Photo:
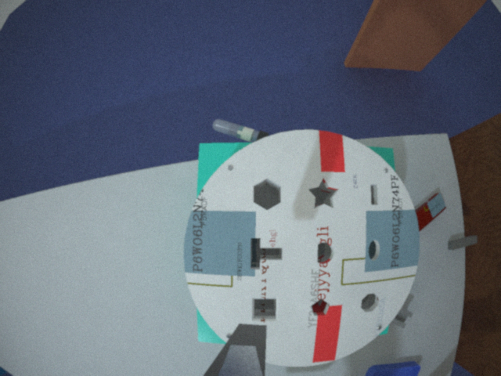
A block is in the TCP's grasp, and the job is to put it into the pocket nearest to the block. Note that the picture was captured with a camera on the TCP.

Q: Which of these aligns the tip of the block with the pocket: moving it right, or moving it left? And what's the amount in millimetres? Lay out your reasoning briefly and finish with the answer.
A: Tip at (252, 336), pocket at (265, 309)
Gap along the axis ≈ 76.3 mm
Pushed straight in, it lands at (255, 295)
Its miss has a component of 9.7 px left
Scale that way ≈ 1.14 px/mm
Offset = 9.7 / 1.14 = 8.5 mm
Final answer: 8.5 mm right
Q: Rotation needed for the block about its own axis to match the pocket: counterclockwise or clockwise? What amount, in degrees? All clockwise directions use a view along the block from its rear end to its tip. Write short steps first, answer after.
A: Across its tip, its midline runs from (239, 335) to (264, 337)
Matched to the pocket, that would run from (239, 336) to (264, 337)
So it's rolled about 2° clockwise
Final answer: 2° counterclockwise
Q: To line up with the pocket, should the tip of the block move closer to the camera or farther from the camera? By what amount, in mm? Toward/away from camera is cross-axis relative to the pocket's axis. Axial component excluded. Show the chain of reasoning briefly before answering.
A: Tip at (252, 336), pocket at (265, 309)
Gap along the axis ≈ 76.3 mm
Pushed straight in, it lands at (255, 295)
Its miss has a component of 13.7 px closer to the camera
Scale that way ≈ 1.03 px/mm
Offset = 13.7 / 1.03 = 13.3 mm
Final answer: 13.3 mm farther
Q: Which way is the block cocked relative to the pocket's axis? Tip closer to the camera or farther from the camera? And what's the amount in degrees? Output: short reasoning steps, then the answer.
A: Tip at (252, 336)
10 mm back along its center line: (250, 341)
If it were straight, that would be at (251, 345)
The difference has a component of 3.8 px closer to the camera
At about 1.52 px/mm, that's 3.8 / 1.52 = 2.5 mm
Its rear end leans asin(2.5 / 10) = 14° that way, so its tip points farther from the camera
Final answer: 14° farther
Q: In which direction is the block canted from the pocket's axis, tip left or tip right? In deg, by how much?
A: 2° right
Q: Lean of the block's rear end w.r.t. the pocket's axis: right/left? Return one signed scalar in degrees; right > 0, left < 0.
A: -2
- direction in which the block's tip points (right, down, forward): [0.07, 0.37, 0.93]
